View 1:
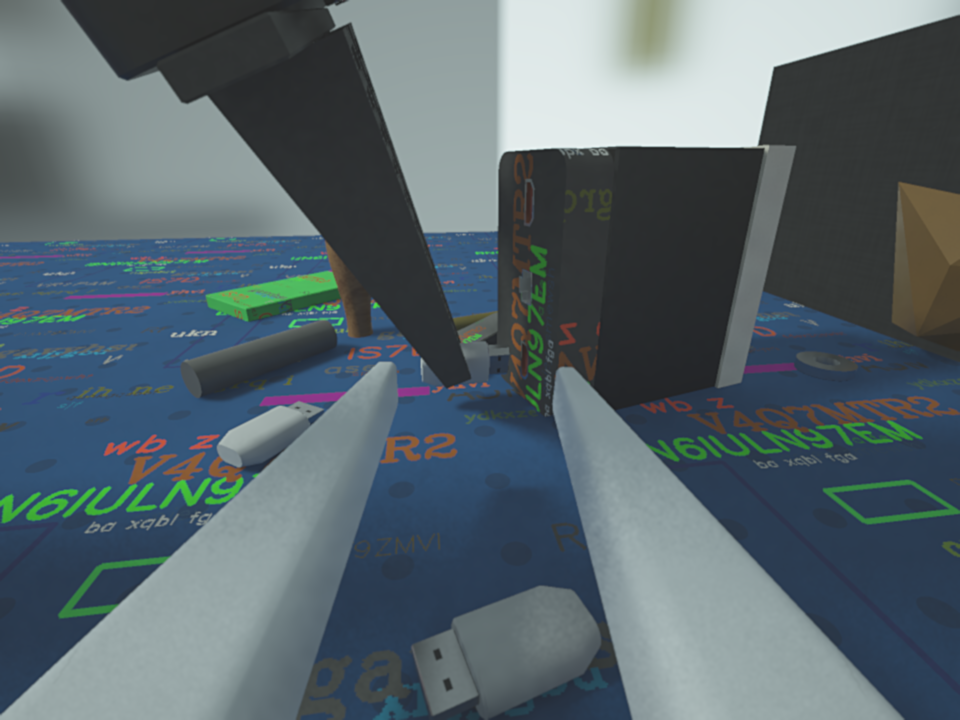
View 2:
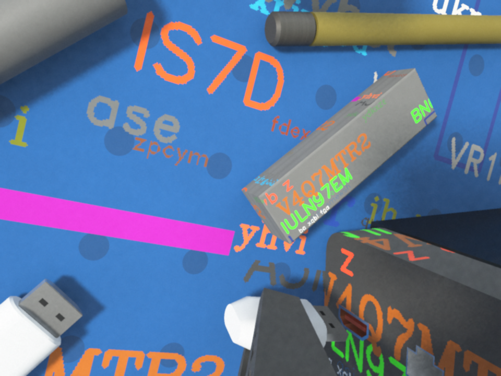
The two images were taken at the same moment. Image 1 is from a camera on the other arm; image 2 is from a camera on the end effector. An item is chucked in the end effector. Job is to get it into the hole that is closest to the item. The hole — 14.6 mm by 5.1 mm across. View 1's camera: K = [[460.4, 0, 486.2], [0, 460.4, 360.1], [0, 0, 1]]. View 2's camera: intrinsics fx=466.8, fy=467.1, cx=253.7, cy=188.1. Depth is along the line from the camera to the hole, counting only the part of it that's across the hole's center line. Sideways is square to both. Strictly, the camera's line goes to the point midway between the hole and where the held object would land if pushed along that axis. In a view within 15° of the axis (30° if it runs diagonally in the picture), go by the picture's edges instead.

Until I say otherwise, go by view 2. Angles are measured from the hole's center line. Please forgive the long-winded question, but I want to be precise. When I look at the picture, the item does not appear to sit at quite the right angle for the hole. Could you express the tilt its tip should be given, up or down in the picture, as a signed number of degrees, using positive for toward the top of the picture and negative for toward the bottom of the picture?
+10°
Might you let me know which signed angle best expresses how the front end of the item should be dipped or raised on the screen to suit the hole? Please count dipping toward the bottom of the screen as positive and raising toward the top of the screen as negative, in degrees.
-10°
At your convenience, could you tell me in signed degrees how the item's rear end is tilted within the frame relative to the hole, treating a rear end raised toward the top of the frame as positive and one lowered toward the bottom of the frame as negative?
+10°
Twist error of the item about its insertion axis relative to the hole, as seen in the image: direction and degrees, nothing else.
clockwise 15°
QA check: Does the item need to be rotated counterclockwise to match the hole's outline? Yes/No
Yes
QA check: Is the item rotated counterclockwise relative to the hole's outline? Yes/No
No
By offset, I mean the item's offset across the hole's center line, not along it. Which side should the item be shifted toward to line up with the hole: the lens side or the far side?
the far side
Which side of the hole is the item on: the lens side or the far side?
the lens side
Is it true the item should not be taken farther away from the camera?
No
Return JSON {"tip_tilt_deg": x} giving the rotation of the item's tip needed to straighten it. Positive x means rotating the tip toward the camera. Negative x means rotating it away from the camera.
{"tip_tilt_deg": 6}
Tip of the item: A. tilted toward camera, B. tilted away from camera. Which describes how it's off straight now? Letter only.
B
